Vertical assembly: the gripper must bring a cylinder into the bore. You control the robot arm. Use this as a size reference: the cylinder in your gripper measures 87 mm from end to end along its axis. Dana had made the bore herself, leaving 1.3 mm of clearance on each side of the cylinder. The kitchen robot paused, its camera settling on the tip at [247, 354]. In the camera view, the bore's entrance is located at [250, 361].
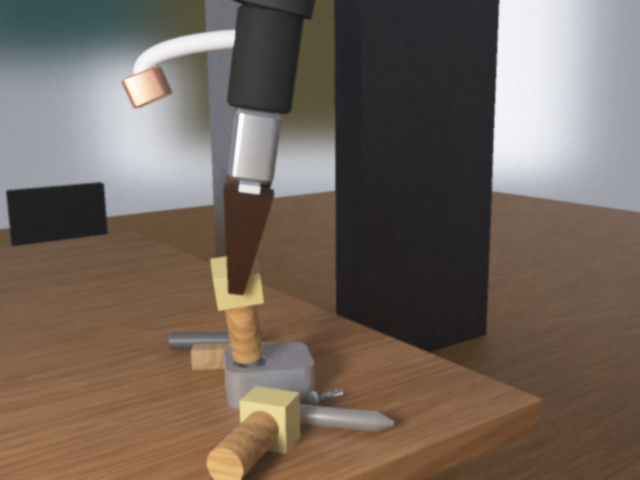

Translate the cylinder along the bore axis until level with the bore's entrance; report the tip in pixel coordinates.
[248, 361]
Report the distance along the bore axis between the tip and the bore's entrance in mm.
6.8 mm
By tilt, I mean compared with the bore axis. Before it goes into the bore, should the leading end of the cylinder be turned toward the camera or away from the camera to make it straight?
toward
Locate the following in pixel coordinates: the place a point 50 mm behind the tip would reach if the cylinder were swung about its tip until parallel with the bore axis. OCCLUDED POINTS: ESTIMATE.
[246, 297]
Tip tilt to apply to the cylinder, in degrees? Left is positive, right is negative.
+6°
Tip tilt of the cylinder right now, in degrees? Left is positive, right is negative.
-6°
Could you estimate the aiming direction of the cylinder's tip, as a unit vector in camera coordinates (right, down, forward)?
[0.08, 0.88, 0.46]
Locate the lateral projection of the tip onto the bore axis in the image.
[250, 353]
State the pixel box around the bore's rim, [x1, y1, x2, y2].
[233, 355, 267, 367]
